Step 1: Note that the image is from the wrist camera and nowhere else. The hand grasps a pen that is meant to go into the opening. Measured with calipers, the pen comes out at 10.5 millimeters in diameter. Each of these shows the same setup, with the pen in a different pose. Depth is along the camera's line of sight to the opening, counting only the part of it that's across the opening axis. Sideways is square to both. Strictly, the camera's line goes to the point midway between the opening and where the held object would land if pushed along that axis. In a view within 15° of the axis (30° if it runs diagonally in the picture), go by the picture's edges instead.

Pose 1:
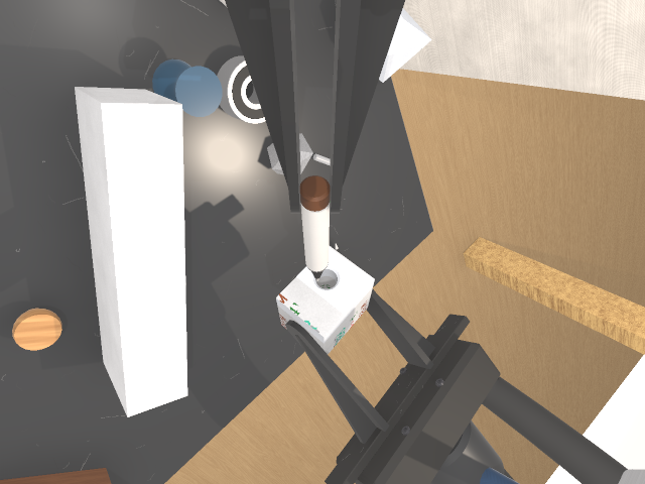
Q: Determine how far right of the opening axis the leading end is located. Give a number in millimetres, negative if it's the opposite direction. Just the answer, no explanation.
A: -4.6
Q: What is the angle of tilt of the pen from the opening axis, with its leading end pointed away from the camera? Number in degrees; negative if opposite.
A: 3.9
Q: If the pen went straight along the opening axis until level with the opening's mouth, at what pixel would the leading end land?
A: [317, 282]
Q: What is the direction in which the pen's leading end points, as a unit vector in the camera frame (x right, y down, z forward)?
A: [0.00, 0.44, 0.90]
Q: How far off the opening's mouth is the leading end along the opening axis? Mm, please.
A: 2.6 mm

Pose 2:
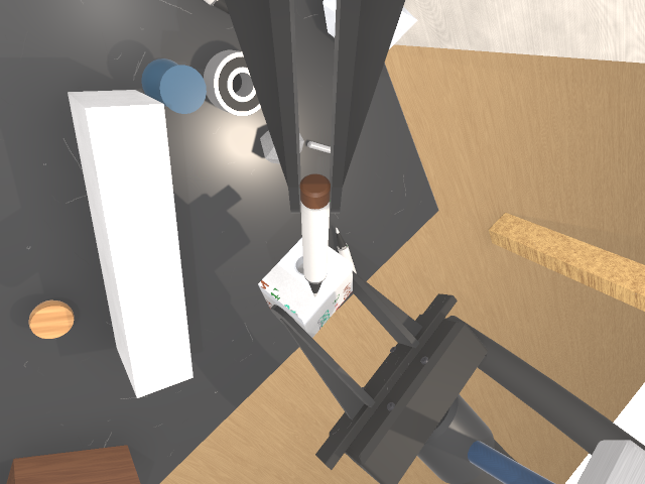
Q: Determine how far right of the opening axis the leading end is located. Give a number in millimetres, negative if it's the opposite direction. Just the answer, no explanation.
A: 0.9
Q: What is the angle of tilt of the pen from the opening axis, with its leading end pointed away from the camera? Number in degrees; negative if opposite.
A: -3.7
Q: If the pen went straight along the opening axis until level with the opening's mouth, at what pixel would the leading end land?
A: [316, 302]
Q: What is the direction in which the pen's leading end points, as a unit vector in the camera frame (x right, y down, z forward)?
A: [-0.01, 0.54, 0.84]
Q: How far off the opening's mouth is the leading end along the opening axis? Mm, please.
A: 9.1 mm

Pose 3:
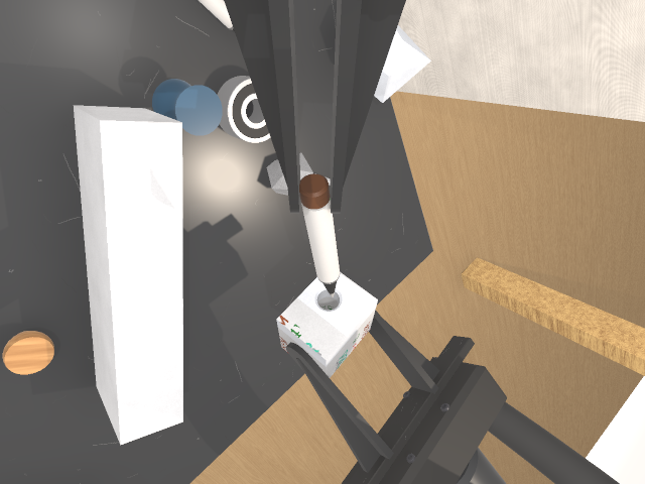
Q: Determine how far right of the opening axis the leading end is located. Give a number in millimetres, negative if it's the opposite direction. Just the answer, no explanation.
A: 1.8
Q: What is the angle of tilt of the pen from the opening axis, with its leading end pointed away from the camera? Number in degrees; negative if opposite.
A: 0.0
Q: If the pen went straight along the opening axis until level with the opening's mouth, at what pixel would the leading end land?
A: [332, 298]
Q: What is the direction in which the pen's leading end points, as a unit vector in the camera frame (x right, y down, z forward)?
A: [0.09, 0.54, 0.83]
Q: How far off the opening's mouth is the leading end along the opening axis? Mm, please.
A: 2.5 mm

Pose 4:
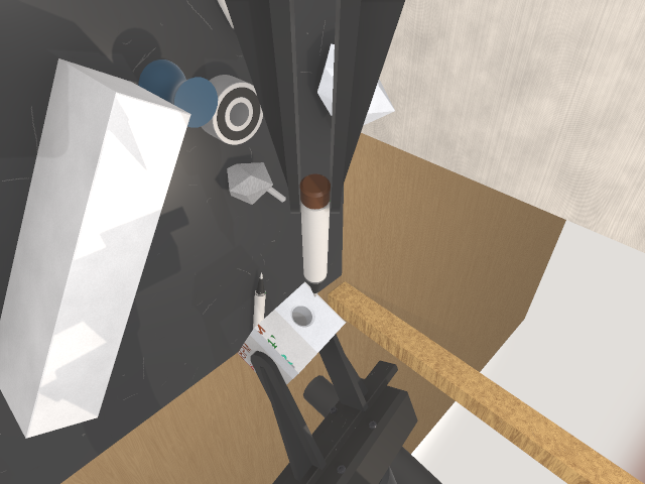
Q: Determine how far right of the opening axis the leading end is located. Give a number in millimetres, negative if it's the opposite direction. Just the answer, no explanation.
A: -1.3
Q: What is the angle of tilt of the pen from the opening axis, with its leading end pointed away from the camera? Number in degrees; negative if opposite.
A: 12.6
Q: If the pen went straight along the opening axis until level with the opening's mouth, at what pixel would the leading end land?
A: [302, 311]
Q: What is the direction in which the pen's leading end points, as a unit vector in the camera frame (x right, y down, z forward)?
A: [-0.01, 0.54, 0.84]
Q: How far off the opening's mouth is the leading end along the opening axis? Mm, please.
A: 20.1 mm

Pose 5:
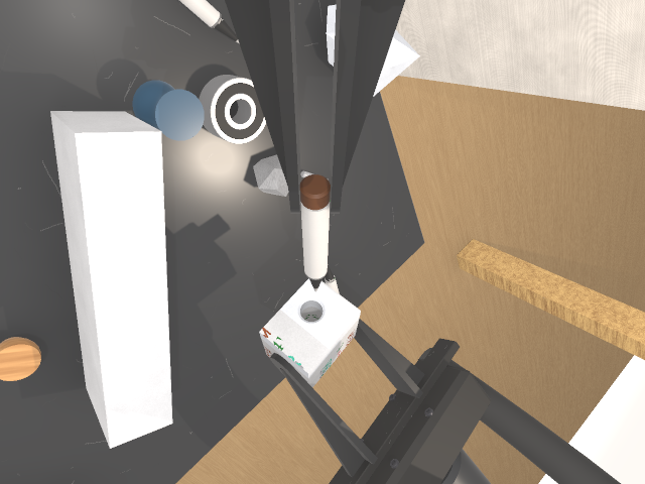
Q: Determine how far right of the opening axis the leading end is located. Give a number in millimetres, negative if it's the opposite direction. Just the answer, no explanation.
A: 2.3
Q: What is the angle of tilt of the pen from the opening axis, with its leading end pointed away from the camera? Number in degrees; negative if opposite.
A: -0.6
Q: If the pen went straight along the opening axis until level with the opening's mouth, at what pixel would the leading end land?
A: [315, 294]
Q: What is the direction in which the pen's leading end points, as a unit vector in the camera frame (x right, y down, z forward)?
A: [-0.01, 0.51, 0.86]
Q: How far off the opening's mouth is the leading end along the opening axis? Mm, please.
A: 4.6 mm

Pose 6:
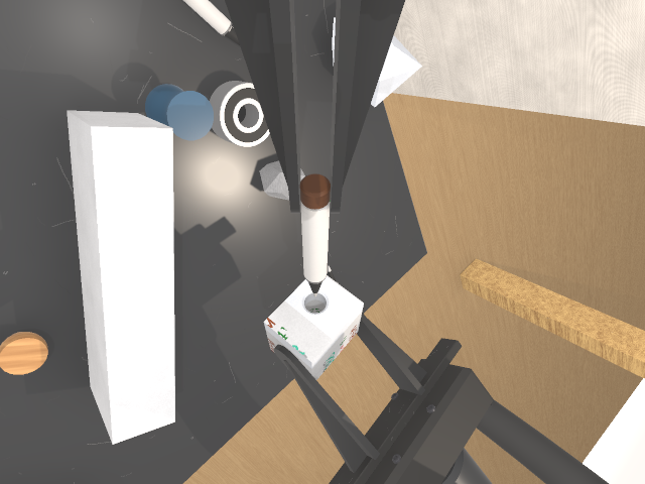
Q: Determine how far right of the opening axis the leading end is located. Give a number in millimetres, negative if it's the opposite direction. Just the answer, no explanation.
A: 0.0
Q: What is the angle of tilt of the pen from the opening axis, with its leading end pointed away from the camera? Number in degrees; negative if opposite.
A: 0.0
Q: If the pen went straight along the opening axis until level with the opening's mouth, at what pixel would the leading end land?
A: [315, 301]
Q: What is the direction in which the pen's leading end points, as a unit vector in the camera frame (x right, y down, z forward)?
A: [-0.01, 0.54, 0.84]
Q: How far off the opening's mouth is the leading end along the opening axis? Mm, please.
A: 6.8 mm

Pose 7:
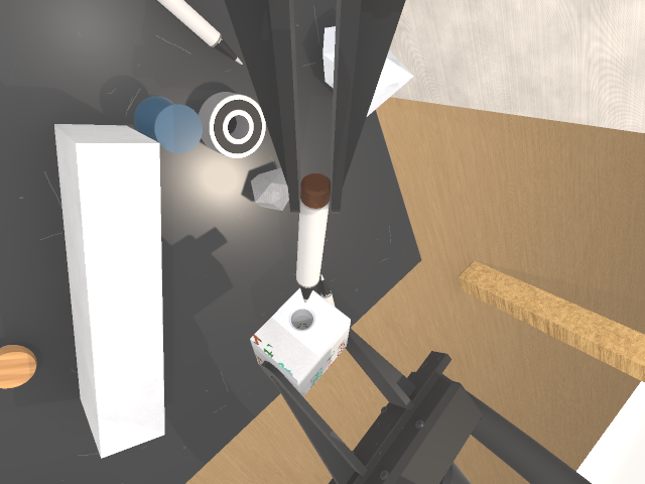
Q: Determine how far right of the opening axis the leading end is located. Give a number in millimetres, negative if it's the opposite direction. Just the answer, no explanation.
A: 2.2
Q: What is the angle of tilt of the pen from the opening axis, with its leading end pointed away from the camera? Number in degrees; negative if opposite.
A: -2.5
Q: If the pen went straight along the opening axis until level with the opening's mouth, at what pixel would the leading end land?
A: [305, 311]
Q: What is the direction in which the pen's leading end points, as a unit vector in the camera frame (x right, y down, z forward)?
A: [-0.07, 0.58, 0.81]
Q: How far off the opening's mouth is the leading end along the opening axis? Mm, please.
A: 10.7 mm

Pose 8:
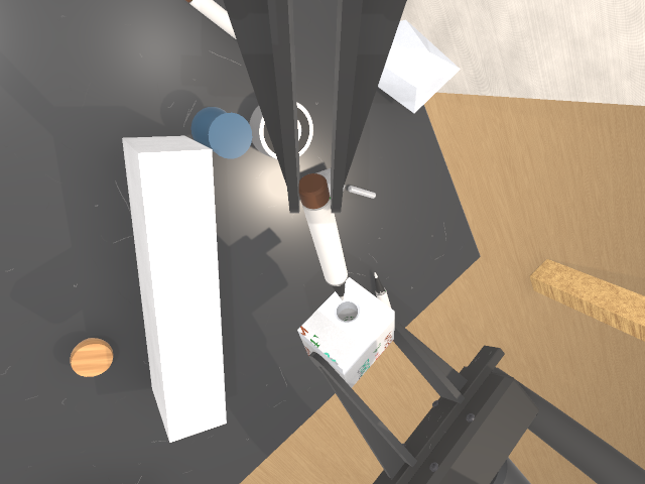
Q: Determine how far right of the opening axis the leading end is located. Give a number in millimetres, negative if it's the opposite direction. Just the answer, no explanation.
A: -1.2
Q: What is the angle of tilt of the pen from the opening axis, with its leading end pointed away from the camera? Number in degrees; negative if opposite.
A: -1.5
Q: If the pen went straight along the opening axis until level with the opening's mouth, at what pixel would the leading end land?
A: [345, 313]
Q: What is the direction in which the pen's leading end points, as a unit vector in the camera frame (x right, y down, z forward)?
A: [0.16, 0.56, 0.81]
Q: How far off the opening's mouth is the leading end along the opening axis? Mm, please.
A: 16.7 mm
